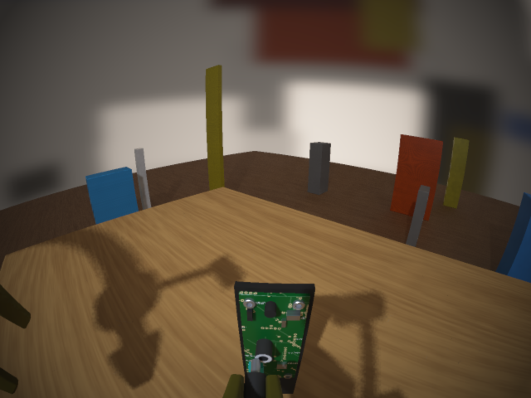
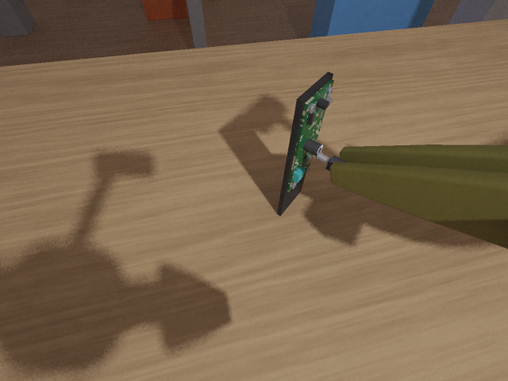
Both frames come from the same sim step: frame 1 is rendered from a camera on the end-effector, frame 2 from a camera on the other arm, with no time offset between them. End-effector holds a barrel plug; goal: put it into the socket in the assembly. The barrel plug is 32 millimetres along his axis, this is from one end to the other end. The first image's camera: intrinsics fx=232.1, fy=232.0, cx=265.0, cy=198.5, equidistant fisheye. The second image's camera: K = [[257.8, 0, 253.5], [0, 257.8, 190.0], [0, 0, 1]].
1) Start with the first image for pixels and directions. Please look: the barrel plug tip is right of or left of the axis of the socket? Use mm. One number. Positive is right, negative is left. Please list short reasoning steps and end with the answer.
Tip at (255, 359), socket at (263, 358)
Gap along the axis ≈ 0.4 mm
Pushed straight in, it lands at (255, 359)
Its miss has a component of 7.4 px left
Scale that way ≈ 1.69 px/mm
Offset = 7.4 / 1.69 = 4.4 mm
=> -4.4
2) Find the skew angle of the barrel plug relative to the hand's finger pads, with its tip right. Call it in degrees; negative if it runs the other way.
0
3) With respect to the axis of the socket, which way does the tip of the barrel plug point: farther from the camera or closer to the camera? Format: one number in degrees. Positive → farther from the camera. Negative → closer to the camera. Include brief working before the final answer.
Tip at (255, 359)
20 mm back along its center line: (254, 389)
If it were straight, that would be at (252, 388)
The difference has a component of 1.2 px farther from the camera
At about 0.65 px/mm, that's 1.2 / 0.65 = 1.8 mm
Its rear end leans asin(1.8 / 20) = 5° that way, so its tip points closer to the camera
=> -5
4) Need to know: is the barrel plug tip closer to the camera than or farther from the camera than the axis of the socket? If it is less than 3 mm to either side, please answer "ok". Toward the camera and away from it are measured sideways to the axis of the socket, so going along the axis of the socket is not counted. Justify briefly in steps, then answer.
The first image: tip at (255, 359), socket at (263, 358)
The second image: tip at (316, 155), socket at (319, 150)
Let g be the gap along the axis, d the offset away from the first image's camera, and s the offset to the right in the first image
s ≈ -4.4 mm
In the first image it looks 1.0 mm out along the axis: 0.86 g + 0.51 d + 0.01 s = 1.0
In the second image it looks 3.9 mm across the axis (down is positive): 0.76 d - 0.65 s = 3.9
Solving: g = 0.4 mm, d = 1.4 mm
=> ok
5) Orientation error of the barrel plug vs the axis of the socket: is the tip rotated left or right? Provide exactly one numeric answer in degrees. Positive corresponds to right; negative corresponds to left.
-4
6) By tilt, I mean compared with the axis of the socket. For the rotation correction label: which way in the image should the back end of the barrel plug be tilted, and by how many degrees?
Left, 4°
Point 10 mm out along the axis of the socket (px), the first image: (262, 372)
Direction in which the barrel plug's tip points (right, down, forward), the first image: [0.00, -0.43, 0.90]
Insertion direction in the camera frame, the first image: [0.06, -0.34, 0.94]
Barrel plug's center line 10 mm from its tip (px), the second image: (328, 161)
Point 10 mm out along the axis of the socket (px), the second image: (331, 156)
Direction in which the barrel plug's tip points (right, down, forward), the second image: [-0.82, -0.51, 0.24]
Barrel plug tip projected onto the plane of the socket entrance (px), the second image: (316, 154)
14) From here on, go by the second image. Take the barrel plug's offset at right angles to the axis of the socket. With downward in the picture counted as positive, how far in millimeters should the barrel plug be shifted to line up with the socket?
-3.9 mm
